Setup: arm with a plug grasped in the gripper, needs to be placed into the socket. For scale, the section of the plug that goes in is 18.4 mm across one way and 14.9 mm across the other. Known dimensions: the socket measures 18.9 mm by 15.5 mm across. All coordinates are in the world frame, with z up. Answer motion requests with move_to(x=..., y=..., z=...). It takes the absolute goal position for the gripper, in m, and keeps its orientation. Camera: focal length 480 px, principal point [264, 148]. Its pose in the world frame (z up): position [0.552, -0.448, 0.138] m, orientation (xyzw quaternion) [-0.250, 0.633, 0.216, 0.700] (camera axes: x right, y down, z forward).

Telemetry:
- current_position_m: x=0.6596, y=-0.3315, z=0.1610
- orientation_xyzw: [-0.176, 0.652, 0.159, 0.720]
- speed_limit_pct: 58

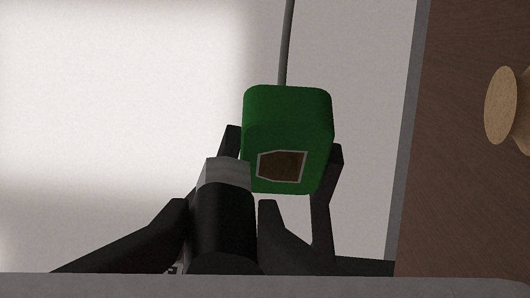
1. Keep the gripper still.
move_to(x=0.6596, y=-0.3315, z=0.1610)
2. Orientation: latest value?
[-0.176, 0.652, 0.159, 0.720]
